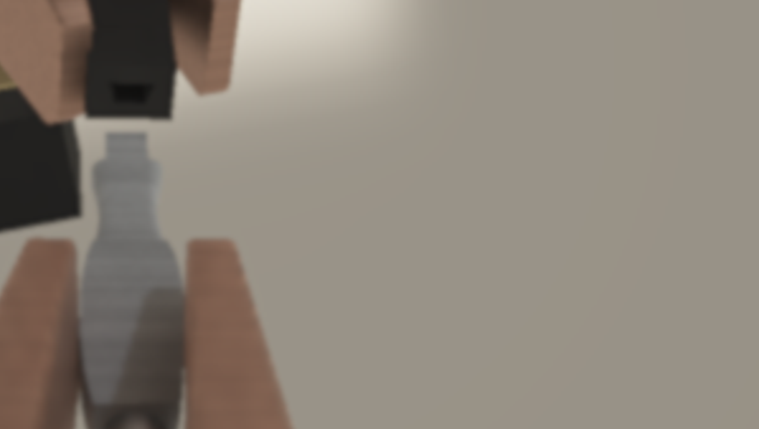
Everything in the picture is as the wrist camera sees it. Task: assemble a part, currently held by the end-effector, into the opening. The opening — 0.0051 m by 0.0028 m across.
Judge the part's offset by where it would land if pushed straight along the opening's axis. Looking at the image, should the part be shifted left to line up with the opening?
No

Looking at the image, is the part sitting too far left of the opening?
Yes

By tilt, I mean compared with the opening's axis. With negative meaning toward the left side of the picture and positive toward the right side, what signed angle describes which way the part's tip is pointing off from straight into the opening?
+2°

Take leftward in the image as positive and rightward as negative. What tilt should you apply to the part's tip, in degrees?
2°

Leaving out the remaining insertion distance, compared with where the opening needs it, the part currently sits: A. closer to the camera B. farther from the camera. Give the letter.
B
